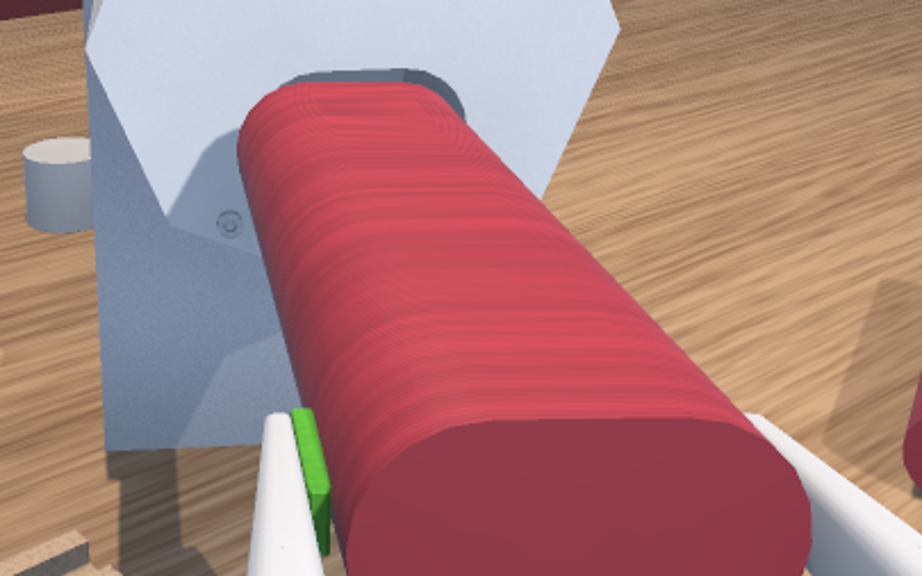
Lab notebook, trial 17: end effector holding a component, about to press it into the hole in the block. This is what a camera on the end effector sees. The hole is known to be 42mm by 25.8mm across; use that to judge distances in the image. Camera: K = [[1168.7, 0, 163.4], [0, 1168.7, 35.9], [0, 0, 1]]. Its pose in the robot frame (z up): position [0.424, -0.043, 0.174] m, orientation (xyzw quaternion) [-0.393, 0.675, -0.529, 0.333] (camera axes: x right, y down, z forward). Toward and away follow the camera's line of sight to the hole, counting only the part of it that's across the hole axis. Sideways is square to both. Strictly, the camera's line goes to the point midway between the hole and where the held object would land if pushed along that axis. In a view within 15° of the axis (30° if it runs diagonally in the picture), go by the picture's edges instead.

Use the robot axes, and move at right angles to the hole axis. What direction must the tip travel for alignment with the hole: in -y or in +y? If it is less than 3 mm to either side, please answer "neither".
-y
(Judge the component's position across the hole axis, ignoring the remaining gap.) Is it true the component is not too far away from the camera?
Yes
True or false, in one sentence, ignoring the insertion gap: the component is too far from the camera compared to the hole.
False, it is not too far from the camera.
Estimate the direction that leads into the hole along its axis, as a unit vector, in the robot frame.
[0.89, -0.45, 0.00]
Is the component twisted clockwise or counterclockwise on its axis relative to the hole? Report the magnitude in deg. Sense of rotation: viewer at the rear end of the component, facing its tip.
clockwise, 1.9°
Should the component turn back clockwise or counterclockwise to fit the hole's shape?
counterclockwise
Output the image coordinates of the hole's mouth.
(361, 133)
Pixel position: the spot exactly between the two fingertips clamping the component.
(508, 438)
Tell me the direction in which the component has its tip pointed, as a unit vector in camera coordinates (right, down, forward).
[-0.03, -0.22, 0.98]
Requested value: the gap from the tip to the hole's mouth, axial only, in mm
18.0 mm
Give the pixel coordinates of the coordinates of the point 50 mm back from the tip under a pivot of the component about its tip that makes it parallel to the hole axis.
(414, 260)
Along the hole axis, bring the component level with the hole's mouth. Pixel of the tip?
(333, 120)
